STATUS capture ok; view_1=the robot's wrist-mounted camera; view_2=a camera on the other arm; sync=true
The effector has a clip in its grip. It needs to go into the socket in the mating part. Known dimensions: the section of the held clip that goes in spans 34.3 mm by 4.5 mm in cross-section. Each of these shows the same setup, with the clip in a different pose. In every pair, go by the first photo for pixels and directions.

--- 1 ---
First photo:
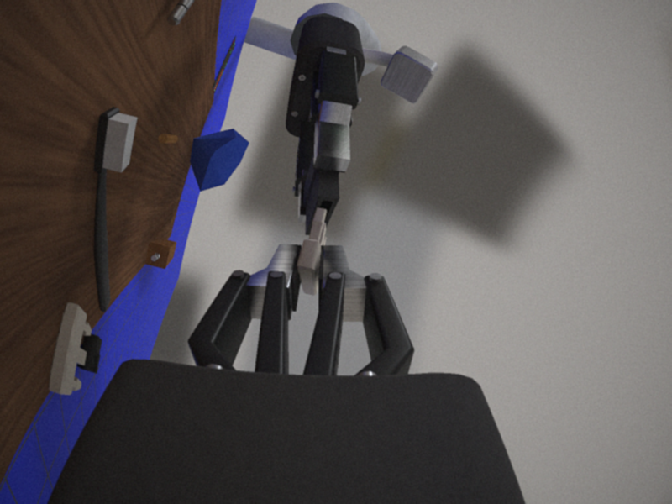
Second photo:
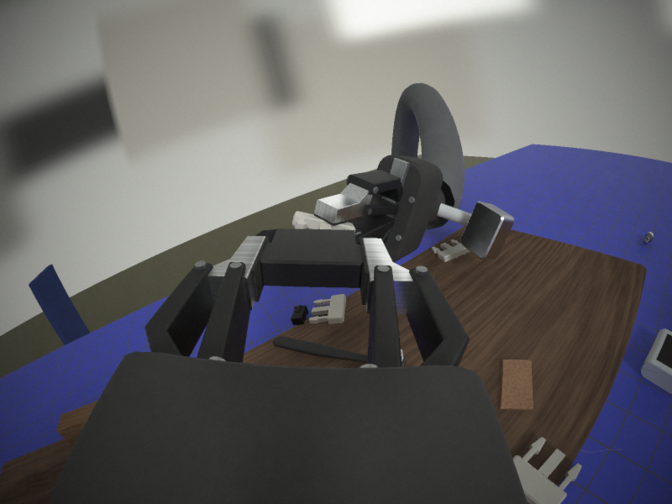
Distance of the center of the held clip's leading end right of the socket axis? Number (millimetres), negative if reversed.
+0.7

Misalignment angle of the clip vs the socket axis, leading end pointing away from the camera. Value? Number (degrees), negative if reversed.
-1

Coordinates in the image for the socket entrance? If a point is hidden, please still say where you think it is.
x=320, y=219

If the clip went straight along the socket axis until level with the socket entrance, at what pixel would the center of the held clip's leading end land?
x=321, y=214

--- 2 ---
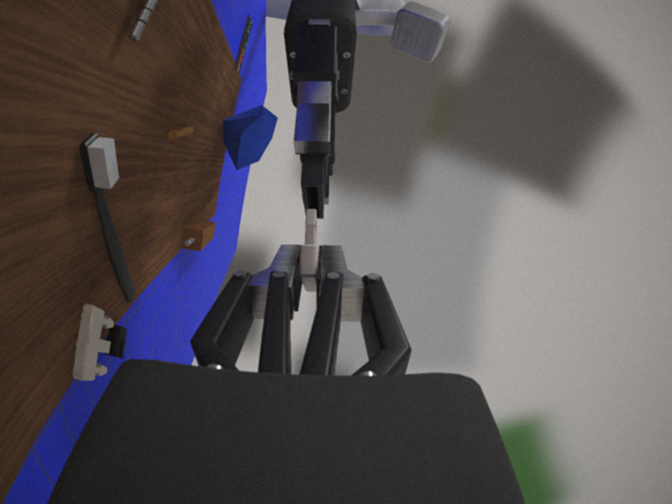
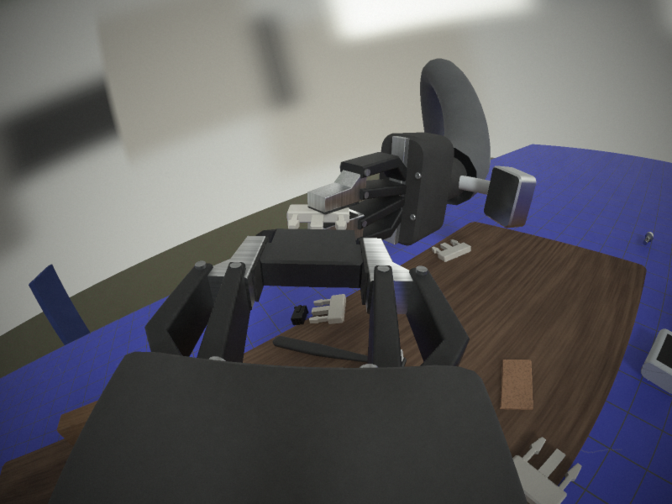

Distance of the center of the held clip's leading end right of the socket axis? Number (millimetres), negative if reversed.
0.0

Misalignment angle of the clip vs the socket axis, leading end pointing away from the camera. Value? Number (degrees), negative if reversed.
0

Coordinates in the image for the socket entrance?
x=313, y=203

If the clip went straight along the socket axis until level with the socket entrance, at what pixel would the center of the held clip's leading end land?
x=313, y=203

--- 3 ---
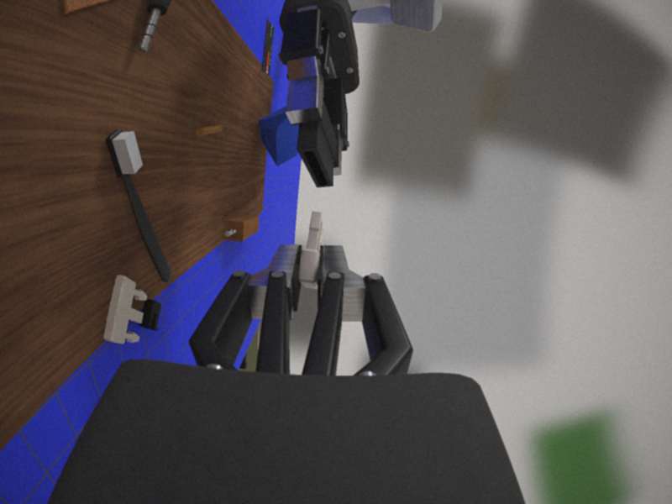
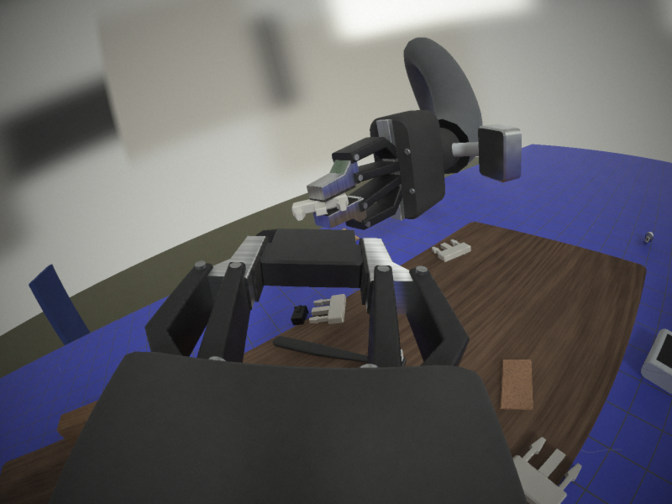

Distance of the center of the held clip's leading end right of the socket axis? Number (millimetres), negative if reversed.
+1.9

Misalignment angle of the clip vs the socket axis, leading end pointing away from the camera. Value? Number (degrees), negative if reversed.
-7

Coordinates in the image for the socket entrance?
x=316, y=169

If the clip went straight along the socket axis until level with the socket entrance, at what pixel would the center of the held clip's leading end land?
x=320, y=167

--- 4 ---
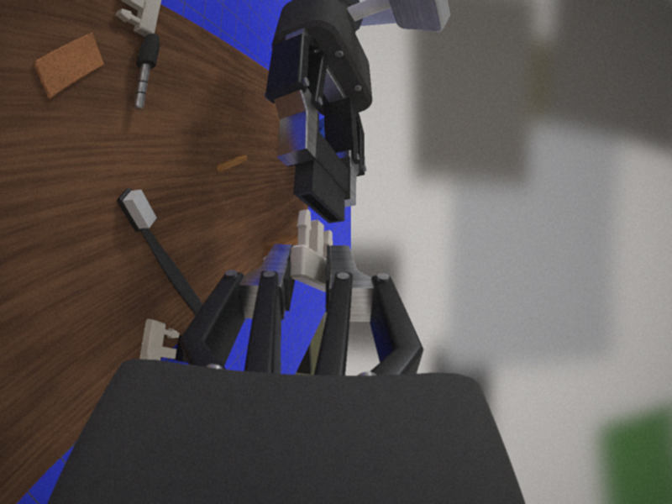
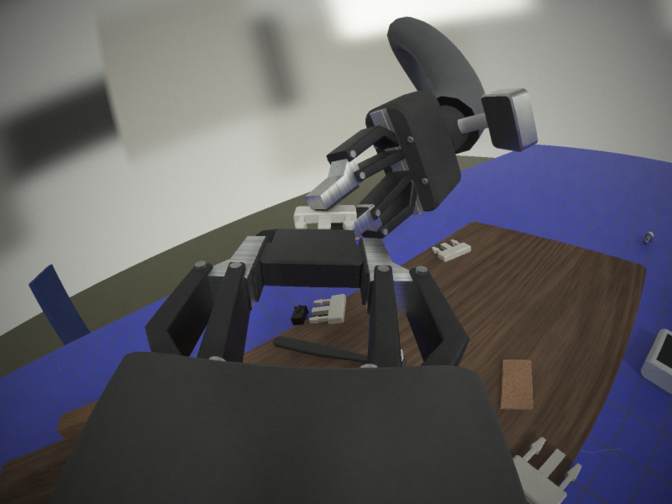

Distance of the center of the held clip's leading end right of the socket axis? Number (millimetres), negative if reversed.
-2.0

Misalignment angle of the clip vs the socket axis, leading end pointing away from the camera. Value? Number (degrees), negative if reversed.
0

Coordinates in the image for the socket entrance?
x=321, y=209

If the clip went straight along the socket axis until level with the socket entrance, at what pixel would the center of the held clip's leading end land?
x=317, y=205

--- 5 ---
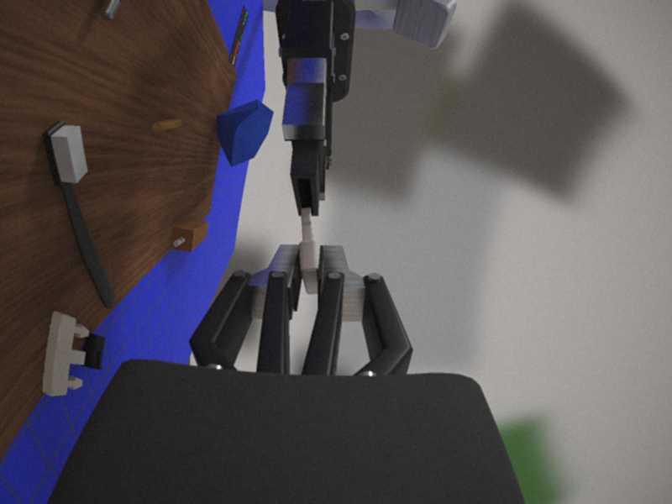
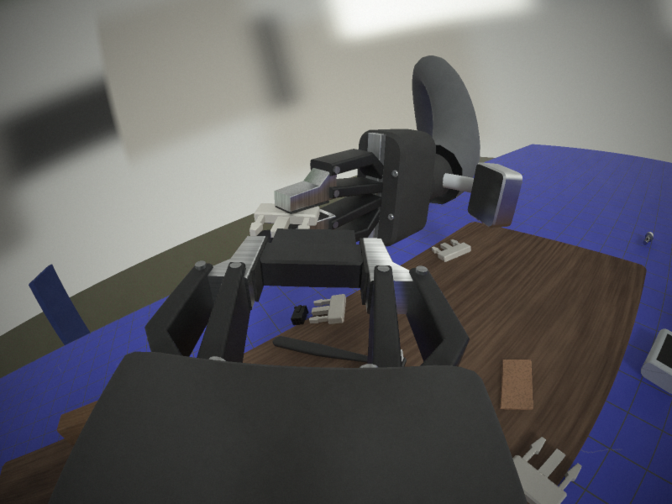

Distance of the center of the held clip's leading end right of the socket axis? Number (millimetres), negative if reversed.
+1.3

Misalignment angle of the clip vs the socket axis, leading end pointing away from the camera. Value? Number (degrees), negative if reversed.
+6

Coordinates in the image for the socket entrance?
x=306, y=198

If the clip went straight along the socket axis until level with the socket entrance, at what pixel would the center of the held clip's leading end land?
x=307, y=217
